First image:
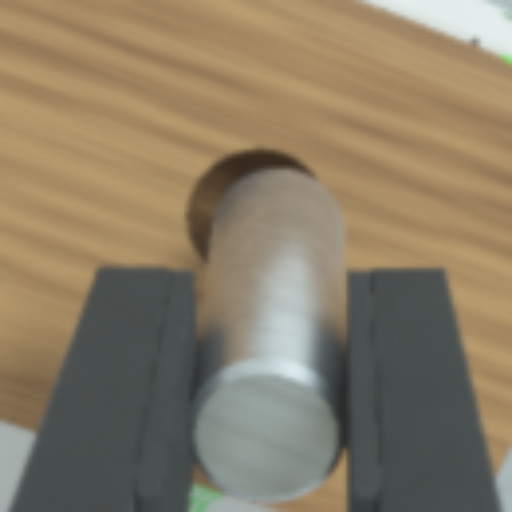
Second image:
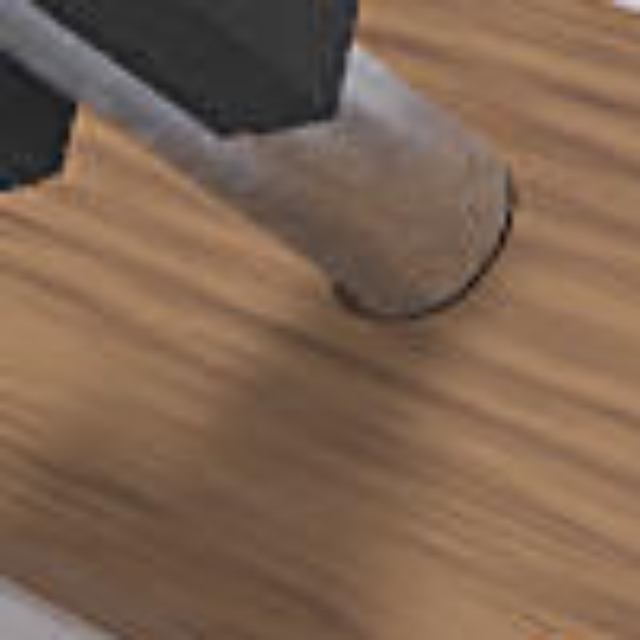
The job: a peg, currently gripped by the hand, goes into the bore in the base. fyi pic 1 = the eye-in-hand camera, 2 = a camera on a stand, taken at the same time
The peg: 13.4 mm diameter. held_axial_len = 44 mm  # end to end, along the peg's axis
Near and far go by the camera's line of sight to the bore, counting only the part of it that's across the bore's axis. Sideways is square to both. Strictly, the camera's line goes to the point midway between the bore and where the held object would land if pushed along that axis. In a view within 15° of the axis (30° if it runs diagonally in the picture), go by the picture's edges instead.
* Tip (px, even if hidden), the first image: (278, 226)
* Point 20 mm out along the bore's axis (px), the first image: (278, 290)

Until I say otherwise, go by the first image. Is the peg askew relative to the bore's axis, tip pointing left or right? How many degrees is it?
Right, 8°

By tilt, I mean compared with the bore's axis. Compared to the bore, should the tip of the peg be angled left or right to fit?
Left.
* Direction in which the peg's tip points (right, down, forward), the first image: [0.00, -0.38, 0.93]

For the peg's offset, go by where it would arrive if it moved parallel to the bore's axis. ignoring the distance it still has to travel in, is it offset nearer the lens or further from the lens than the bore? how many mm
further from the lens, 1.5 mm
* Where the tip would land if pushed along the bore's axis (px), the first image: (277, 223)
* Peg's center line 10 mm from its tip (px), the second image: (343, 163)
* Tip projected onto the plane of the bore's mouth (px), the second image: (443, 237)
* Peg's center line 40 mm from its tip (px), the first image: (267, 415)
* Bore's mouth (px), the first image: (257, 215)
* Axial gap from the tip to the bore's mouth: 1.0 mm
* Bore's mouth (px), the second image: (419, 228)
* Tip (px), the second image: (436, 230)
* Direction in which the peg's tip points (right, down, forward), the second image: [0.63, 0.43, 0.64]
